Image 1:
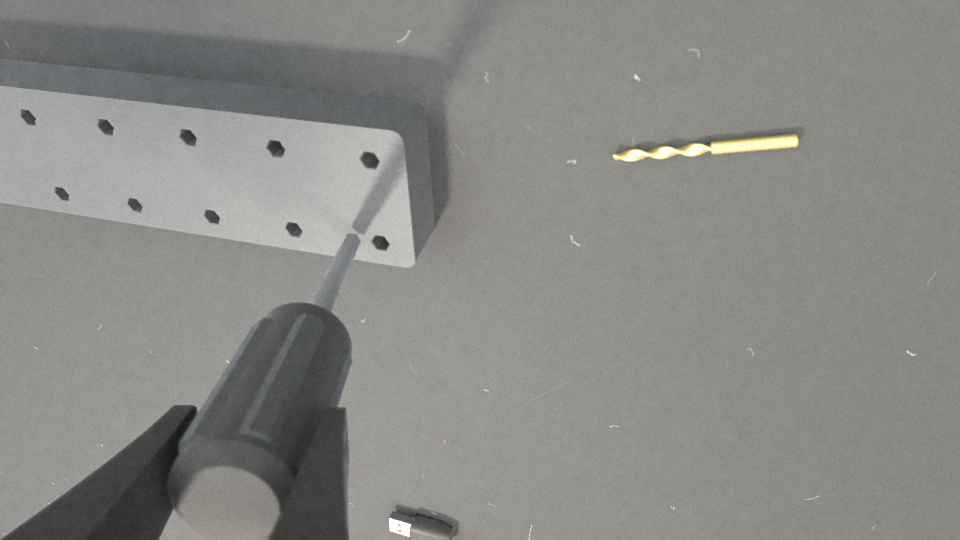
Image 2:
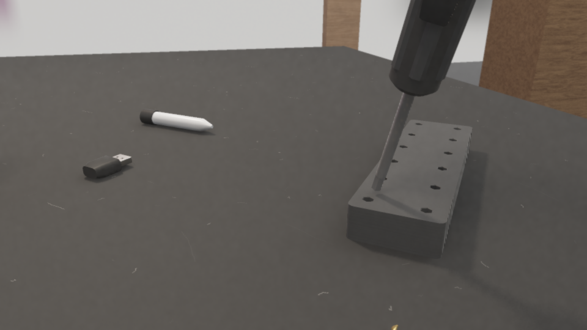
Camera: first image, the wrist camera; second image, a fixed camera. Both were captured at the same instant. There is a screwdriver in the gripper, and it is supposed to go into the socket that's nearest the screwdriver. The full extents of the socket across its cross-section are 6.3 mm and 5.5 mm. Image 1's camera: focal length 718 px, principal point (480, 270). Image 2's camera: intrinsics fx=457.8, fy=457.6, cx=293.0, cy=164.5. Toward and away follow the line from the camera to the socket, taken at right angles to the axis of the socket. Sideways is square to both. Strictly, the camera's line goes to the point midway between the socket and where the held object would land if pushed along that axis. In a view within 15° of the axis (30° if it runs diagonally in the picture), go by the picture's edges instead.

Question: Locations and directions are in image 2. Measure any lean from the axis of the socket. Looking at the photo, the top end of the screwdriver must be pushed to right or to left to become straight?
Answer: left

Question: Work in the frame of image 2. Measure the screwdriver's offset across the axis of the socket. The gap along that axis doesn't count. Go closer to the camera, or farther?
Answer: Closer.

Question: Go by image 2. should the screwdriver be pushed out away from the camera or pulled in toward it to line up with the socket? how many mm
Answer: pulled in toward the camera, 7.5 mm

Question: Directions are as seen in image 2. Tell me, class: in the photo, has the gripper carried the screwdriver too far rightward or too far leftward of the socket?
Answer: It has carried it too far rightward.

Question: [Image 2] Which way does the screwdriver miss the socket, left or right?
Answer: right

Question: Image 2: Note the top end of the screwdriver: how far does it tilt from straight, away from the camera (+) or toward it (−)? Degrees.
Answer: -19°
